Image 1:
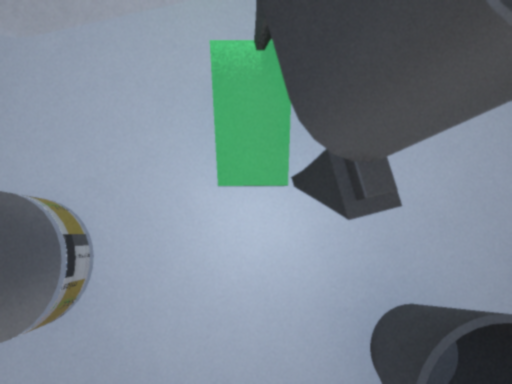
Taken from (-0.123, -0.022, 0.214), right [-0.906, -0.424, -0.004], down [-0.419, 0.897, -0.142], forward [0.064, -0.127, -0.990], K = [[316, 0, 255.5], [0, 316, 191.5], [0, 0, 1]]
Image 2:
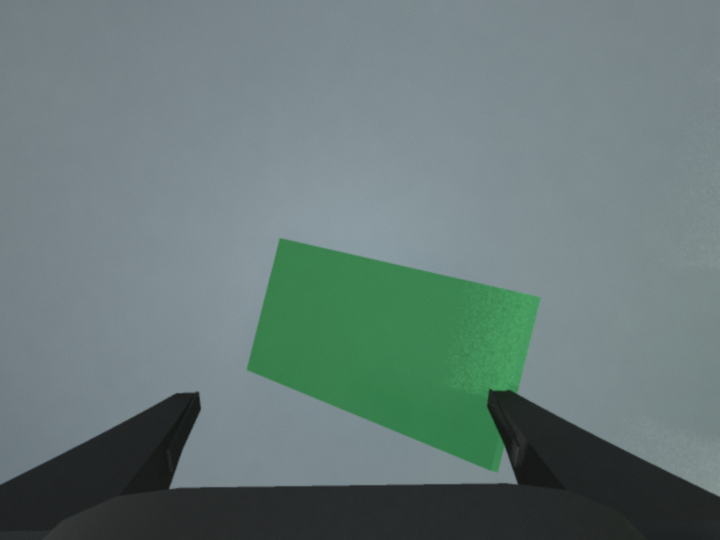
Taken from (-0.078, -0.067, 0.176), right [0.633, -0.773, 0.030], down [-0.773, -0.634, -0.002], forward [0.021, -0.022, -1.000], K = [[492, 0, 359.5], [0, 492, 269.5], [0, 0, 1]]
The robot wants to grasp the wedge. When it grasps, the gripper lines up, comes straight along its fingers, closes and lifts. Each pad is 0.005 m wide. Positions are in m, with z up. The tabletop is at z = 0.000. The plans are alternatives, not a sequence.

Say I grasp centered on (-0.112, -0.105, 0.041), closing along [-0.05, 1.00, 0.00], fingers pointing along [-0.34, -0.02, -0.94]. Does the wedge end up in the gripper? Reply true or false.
false

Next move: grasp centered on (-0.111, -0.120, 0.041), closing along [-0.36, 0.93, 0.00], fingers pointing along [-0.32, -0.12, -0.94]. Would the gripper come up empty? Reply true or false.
true
